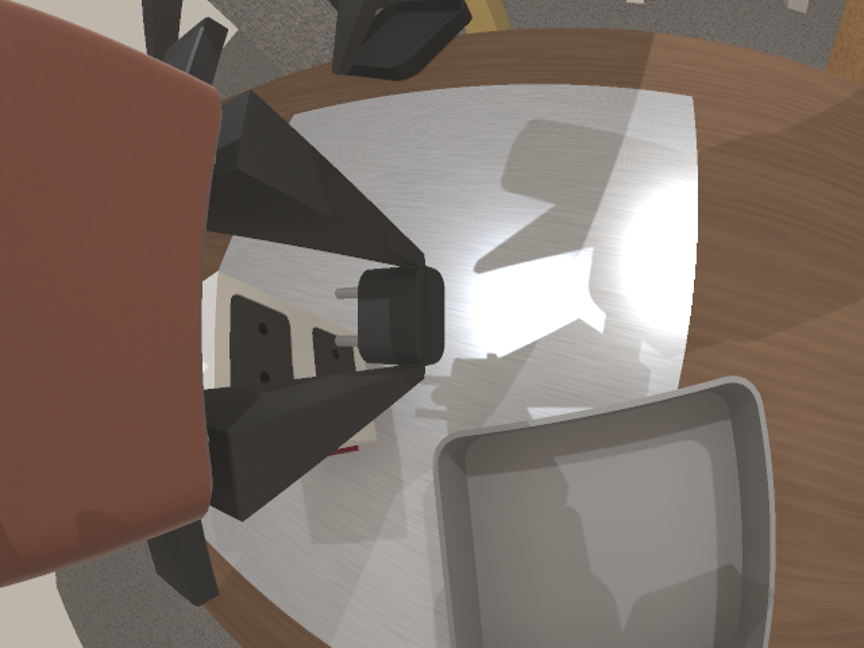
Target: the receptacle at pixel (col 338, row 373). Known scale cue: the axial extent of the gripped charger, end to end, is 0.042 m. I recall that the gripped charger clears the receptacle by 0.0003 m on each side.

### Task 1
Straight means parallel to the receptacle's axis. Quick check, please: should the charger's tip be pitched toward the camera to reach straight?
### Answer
Yes
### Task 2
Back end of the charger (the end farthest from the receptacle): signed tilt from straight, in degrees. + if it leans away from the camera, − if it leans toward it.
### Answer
-6.1°
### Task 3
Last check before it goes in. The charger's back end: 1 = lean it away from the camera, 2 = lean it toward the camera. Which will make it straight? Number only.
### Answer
1
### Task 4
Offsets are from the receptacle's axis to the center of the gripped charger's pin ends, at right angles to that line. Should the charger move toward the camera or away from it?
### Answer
away
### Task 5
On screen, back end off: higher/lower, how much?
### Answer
Lower, 17.6°
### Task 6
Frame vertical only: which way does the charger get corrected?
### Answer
Toward the bottom
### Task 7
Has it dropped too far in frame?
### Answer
No
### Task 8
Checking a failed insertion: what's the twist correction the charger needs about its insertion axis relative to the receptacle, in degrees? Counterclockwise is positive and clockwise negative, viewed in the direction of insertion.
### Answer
-15.6°
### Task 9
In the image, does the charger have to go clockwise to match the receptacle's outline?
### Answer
Yes.
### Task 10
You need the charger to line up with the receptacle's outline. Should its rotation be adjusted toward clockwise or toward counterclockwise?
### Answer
It should be adjusted toward clockwise.
